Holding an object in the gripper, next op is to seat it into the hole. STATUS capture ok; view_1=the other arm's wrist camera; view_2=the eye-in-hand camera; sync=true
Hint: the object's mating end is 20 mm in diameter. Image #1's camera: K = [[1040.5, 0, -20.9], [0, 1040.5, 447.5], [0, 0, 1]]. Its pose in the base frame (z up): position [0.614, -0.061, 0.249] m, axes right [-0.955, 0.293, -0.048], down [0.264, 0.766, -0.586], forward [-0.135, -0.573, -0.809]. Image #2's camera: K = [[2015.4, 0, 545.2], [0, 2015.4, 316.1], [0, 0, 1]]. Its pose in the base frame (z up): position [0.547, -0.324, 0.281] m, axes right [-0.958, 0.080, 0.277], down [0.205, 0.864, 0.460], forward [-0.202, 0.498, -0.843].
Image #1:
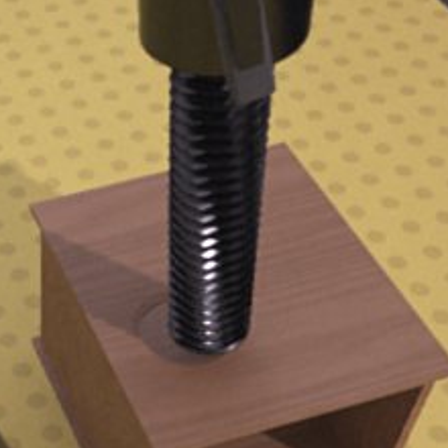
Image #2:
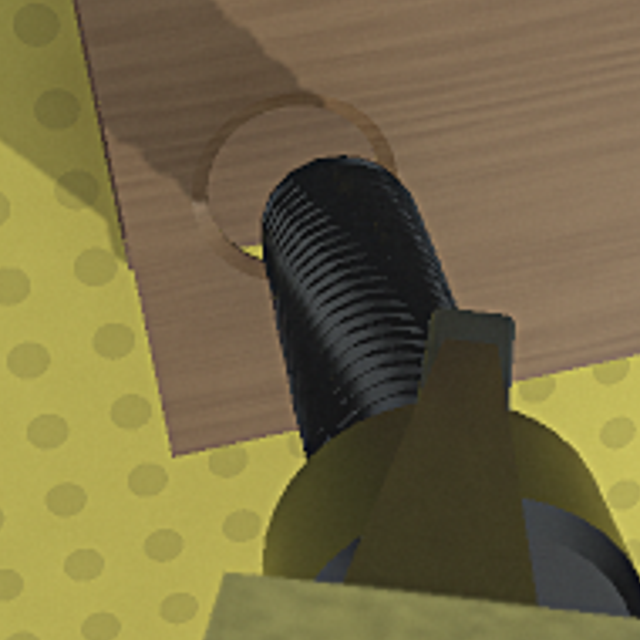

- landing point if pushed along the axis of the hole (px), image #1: [207, 336]

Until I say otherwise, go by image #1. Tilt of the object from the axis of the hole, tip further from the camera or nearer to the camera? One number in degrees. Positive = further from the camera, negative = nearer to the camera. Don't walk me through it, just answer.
-1
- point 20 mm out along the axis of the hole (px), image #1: [192, 268]
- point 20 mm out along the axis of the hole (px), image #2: [326, 260]
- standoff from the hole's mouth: 3.1 mm
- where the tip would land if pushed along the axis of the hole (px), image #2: [334, 216]
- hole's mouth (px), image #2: [296, 189]

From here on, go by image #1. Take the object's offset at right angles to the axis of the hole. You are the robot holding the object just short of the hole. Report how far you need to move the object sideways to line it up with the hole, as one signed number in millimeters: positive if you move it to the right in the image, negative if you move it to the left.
-6.0 mm

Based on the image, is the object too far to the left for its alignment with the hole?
No
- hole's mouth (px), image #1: [183, 327]
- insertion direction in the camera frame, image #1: [0.05, 0.59, 0.81]
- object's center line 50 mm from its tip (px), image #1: [217, 155]

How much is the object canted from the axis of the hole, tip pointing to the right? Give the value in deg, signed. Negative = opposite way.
6

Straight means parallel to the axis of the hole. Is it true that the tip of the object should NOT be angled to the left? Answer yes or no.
no
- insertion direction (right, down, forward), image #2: [-0.28, -0.46, 0.84]
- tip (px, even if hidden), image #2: [339, 227]
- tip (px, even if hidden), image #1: [208, 327]

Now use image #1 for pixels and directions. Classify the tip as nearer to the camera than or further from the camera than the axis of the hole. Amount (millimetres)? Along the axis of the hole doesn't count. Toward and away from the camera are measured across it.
nearer, 1.8 mm

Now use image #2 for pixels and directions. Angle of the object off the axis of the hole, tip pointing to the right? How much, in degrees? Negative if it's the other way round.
3

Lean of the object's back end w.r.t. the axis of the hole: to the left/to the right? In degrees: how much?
left, 3°
